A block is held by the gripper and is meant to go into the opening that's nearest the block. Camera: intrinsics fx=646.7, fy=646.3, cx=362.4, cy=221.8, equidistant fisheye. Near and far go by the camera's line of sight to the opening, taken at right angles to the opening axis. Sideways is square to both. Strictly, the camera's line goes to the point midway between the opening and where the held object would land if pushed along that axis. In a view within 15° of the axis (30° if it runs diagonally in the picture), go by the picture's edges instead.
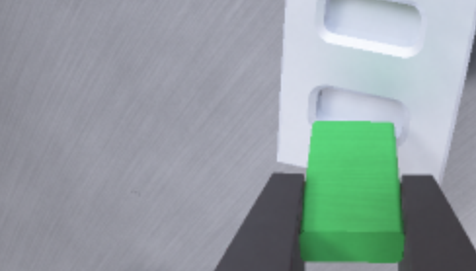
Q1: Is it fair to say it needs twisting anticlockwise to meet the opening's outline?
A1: No

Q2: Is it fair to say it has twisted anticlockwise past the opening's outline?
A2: Yes

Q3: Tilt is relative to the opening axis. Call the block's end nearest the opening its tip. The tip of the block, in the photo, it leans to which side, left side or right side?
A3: left

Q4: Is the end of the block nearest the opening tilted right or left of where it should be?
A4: left

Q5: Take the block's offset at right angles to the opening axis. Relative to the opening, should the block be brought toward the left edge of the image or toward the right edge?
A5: It should be brought toward the left edge.

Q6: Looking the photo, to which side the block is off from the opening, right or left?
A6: Right

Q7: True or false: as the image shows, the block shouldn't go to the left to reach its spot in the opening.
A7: False
